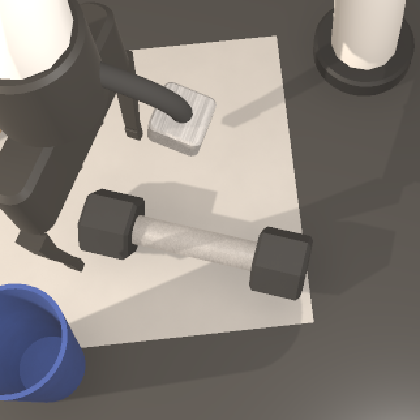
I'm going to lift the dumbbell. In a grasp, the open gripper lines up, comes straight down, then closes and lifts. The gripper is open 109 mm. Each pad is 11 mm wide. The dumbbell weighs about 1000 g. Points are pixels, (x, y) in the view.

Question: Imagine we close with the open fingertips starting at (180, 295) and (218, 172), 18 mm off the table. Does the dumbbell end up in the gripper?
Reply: Yes.
